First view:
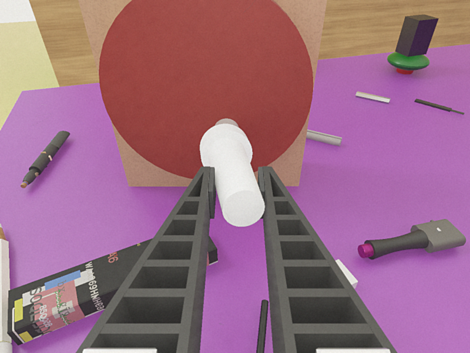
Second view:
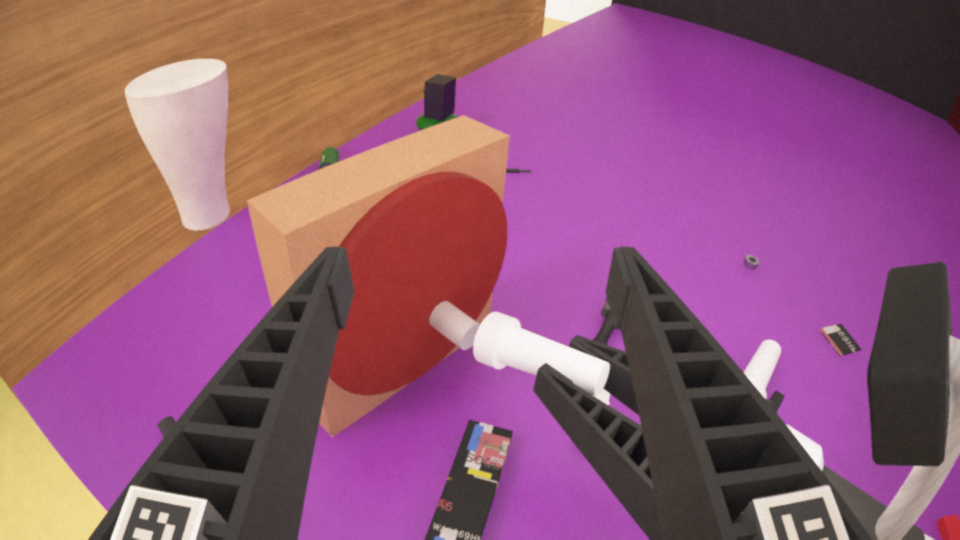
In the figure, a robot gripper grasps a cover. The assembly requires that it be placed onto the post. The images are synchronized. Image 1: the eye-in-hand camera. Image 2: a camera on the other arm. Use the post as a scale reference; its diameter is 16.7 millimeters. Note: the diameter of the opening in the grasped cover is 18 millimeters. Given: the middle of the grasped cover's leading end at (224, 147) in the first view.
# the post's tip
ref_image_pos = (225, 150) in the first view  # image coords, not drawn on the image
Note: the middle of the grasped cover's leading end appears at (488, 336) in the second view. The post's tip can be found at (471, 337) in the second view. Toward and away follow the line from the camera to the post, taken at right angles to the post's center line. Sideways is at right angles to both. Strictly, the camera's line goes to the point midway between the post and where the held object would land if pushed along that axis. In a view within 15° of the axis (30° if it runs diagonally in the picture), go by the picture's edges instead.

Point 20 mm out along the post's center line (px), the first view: (224, 169)
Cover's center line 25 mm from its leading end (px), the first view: (230, 165)
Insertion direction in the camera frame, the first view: [0.00, -0.63, 0.78]
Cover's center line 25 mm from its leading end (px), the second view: (529, 352)
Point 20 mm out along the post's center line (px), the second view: (498, 357)
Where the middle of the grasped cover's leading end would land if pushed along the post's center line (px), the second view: (472, 325)
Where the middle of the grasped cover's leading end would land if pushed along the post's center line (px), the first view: (225, 136)

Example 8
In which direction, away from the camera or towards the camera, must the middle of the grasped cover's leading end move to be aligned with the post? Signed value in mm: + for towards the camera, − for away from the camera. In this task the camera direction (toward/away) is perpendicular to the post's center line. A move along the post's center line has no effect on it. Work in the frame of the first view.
-9.5

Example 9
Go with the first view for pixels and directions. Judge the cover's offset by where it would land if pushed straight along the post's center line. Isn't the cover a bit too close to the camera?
Yes

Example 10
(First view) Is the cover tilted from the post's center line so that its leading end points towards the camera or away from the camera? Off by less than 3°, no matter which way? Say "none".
Away

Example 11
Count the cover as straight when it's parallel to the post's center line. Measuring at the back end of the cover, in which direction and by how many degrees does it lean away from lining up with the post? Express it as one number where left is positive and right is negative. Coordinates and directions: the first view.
-8°

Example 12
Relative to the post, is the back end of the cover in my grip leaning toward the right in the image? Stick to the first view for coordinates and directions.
Yes

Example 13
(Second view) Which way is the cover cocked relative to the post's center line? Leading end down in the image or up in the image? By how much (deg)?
13° down

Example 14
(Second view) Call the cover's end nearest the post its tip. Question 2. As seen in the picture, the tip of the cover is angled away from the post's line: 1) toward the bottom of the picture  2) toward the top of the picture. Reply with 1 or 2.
1
